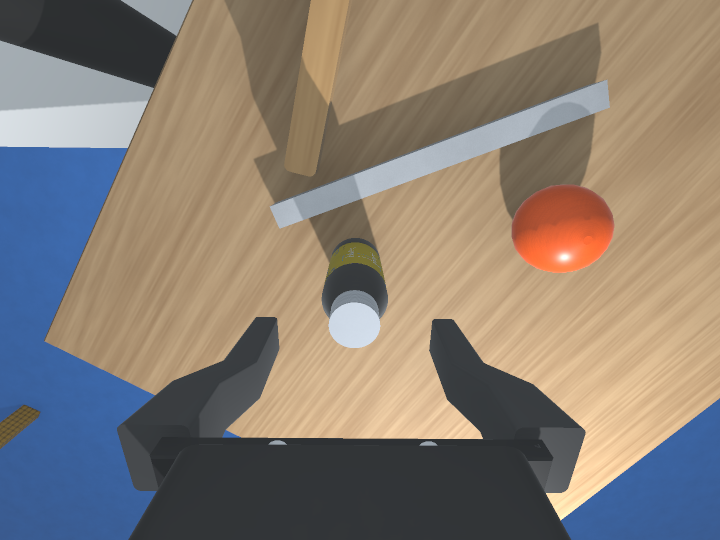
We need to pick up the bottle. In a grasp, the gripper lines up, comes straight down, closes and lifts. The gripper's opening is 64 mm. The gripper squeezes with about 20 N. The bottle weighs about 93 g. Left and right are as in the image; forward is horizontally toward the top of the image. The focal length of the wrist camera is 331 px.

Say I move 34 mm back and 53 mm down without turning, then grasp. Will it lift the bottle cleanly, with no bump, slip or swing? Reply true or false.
false
